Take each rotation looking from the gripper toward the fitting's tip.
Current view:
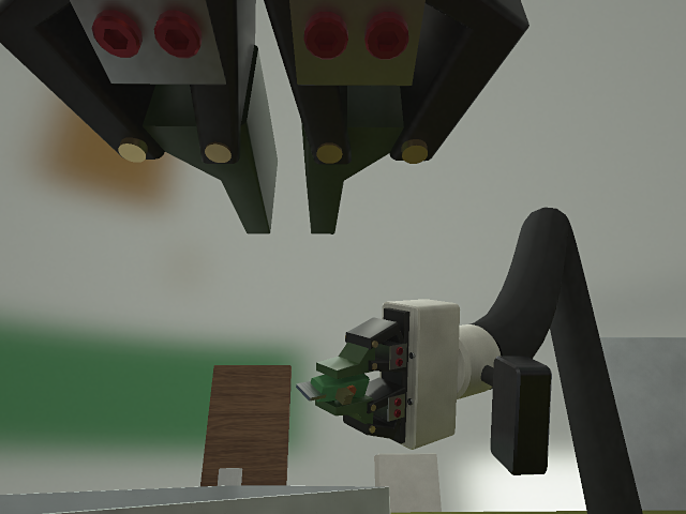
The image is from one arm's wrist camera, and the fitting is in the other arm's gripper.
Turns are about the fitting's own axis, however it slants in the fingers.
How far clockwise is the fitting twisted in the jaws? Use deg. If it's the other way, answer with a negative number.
-19
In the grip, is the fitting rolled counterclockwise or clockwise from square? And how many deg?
19 degrees counterclockwise
